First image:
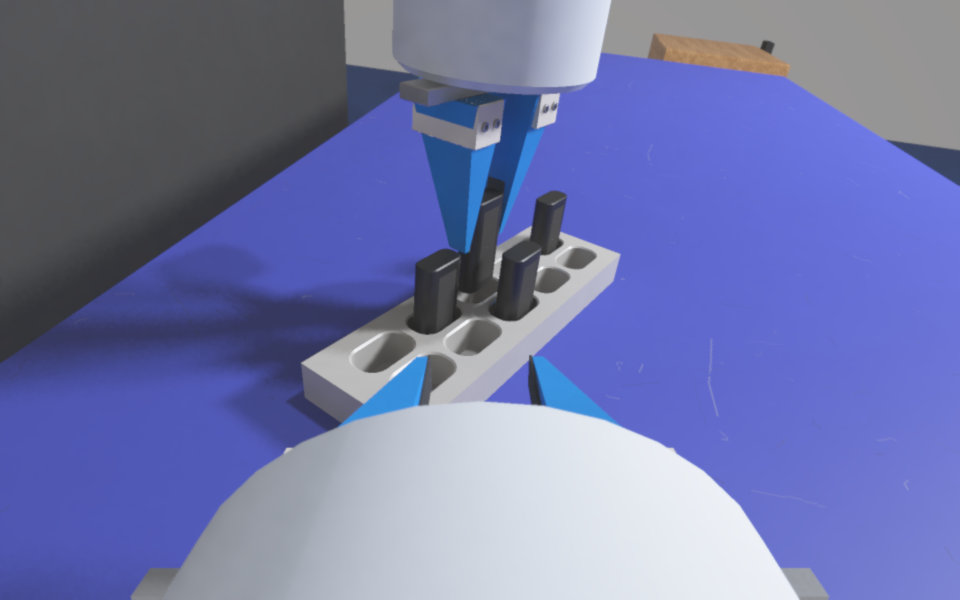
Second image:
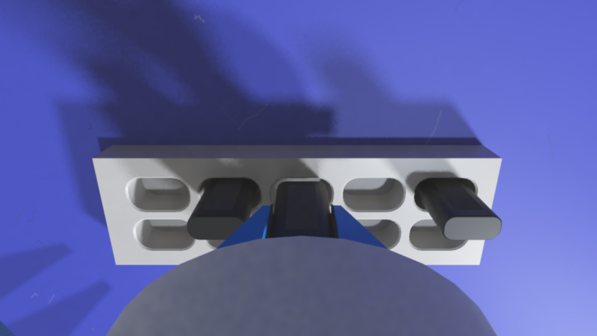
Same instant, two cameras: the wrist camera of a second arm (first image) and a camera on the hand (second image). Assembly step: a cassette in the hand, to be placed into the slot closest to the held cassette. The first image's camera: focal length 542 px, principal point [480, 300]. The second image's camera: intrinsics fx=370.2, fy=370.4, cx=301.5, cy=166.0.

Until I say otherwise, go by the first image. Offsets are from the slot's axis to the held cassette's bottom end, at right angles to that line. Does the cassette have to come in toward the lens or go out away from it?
in
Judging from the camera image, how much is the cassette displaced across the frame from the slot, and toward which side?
2 mm toward the left
